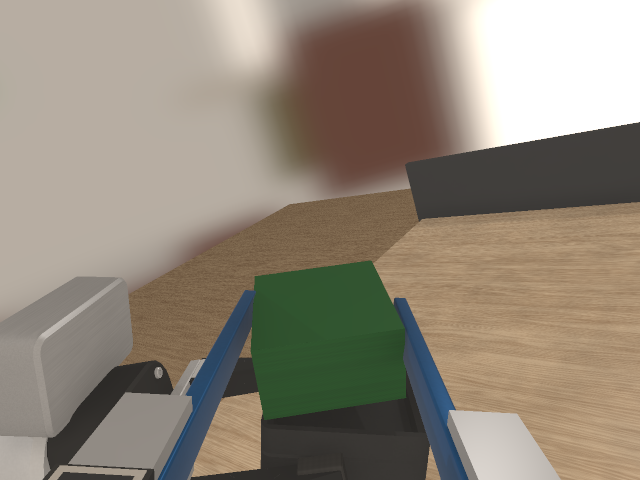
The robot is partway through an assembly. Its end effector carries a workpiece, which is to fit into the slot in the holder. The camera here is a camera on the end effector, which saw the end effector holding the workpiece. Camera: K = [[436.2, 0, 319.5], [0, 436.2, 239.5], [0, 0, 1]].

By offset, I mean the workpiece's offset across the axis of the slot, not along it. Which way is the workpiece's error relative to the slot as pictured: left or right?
Left
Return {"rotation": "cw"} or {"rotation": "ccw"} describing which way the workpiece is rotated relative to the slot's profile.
{"rotation": "ccw"}
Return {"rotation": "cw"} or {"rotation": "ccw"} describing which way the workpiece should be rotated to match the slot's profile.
{"rotation": "cw"}
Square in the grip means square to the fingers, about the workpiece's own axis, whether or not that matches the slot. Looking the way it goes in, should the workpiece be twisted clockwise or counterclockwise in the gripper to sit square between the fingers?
It should be twisted clockwise in the gripper.
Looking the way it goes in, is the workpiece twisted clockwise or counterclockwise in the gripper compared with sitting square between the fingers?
It's twisted counterclockwise in the gripper.
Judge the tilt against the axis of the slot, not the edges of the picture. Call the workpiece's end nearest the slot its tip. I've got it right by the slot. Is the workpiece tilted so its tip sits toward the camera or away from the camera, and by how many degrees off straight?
Tip away from the camera, 10°
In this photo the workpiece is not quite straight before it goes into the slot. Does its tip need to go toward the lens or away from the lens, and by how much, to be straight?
Toward the lens, 10°
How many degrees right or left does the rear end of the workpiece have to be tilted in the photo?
7° right.
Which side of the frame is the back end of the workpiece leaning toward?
Left
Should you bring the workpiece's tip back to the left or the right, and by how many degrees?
The left, 7°
